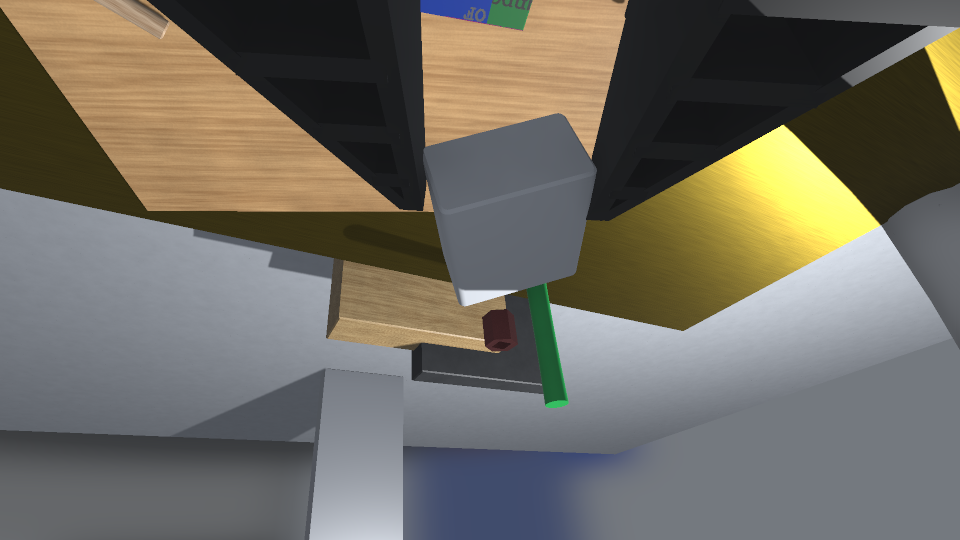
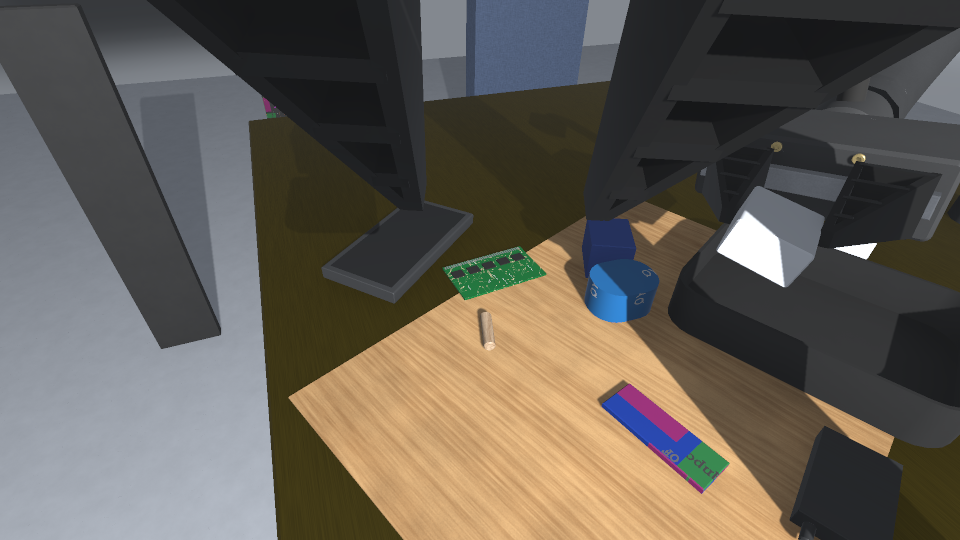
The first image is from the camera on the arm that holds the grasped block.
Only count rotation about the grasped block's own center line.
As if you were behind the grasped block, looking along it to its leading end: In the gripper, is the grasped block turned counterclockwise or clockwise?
Counterclockwise
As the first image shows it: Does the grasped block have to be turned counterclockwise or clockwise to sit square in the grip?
Clockwise
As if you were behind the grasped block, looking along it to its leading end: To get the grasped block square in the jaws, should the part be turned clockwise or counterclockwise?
Clockwise
